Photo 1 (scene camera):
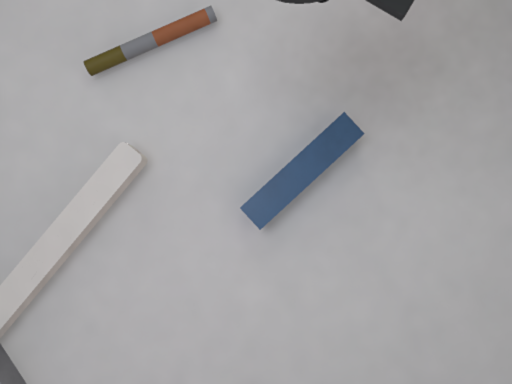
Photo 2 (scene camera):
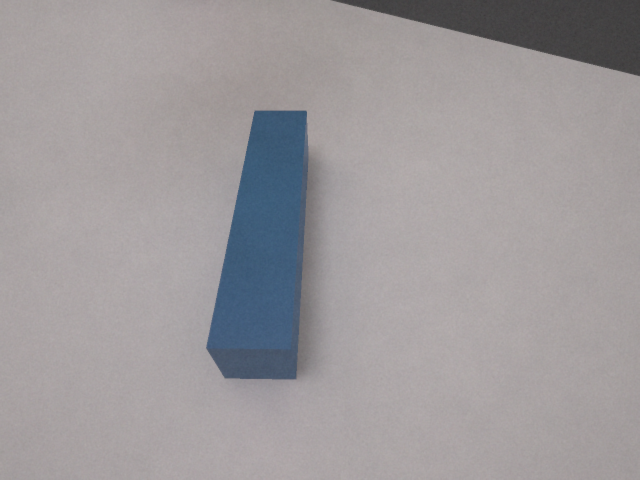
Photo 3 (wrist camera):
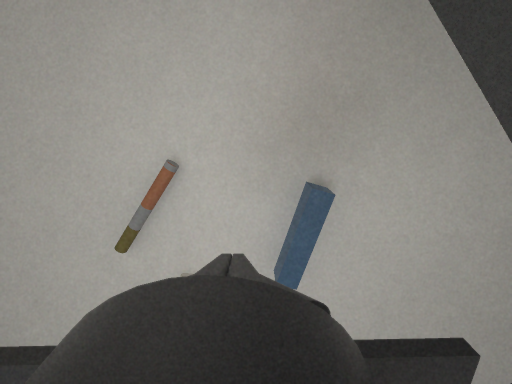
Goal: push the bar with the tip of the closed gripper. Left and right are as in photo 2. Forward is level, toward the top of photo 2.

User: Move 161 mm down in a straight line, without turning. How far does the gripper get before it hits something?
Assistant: All the way
